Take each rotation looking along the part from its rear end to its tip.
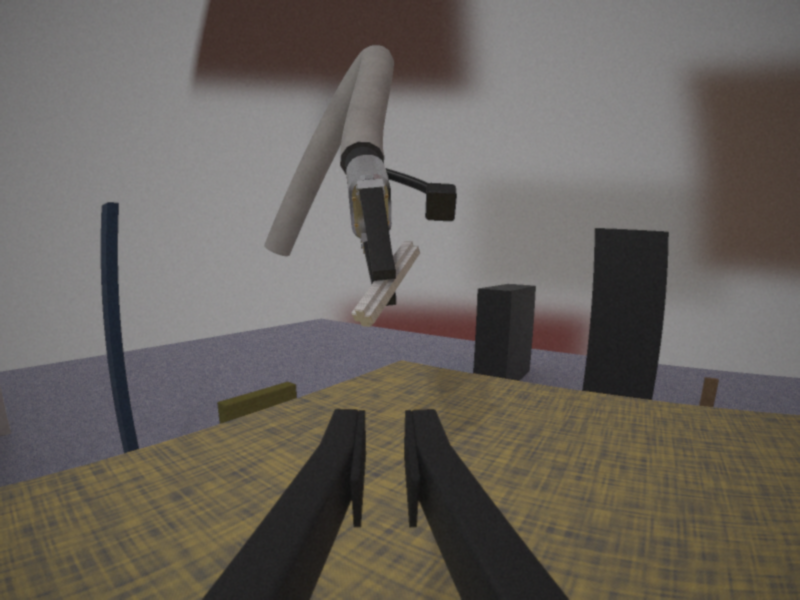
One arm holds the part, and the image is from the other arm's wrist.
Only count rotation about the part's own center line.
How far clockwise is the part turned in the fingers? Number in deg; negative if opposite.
16.2
